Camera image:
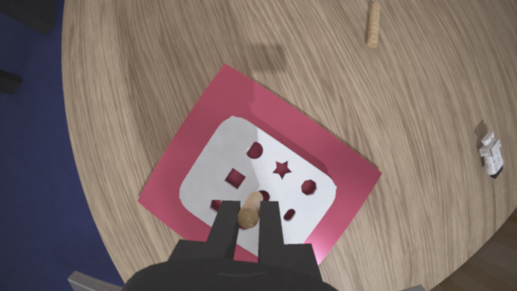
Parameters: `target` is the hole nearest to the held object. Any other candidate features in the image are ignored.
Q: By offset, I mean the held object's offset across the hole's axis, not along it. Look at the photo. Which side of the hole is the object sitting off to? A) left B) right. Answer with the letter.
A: A
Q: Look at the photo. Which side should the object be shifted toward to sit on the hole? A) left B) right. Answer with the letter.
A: B
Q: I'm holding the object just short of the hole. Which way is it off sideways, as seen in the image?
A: Left.
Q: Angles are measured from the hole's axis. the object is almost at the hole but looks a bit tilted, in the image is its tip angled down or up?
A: its tip is angled down.
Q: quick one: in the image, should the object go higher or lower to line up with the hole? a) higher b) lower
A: b
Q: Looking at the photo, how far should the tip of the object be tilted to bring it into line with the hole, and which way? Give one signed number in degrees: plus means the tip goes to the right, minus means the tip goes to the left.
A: -2°
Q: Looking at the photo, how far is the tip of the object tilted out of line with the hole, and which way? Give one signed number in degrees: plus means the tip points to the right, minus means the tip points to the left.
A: 2°
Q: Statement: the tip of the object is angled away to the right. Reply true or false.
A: true
